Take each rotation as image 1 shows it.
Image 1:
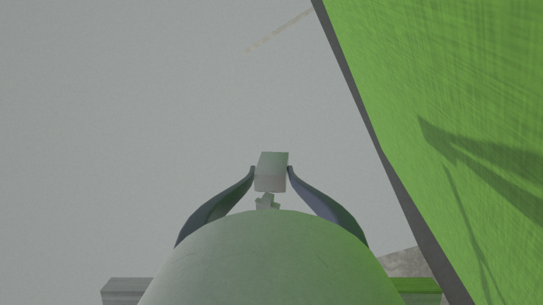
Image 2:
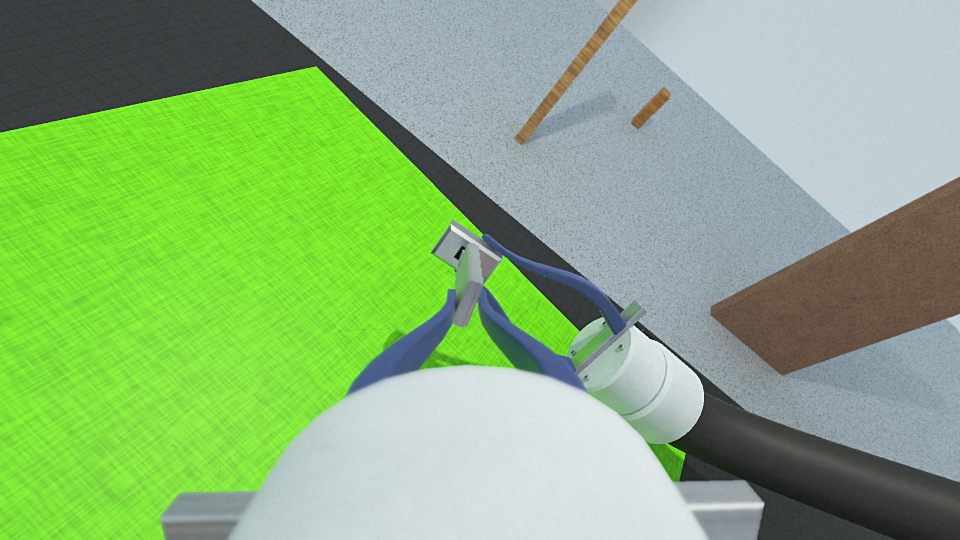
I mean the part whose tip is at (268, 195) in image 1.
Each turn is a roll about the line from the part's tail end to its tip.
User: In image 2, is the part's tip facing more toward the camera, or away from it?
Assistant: away

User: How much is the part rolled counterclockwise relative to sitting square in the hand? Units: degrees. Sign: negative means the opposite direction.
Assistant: 22

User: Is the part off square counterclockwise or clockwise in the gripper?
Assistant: counterclockwise
